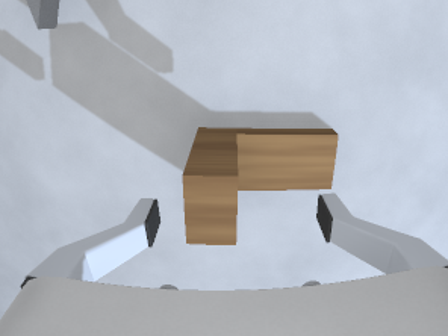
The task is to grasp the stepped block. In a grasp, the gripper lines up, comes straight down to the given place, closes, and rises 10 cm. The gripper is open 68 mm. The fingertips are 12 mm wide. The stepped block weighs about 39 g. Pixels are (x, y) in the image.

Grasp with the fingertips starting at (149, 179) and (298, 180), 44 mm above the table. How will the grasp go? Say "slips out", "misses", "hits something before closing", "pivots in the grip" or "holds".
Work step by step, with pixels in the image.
Way in: clear.
The fingers overlap it by 17 mm from their tips.
Width at the pads: 21 mm
Once gripped, the pads press on it head-on.
Weight: about 39 g
Center of mass: (238, 172), 13 mm horizontally from the middle of where it's gripped
The pads can hold that.
Answer: holds
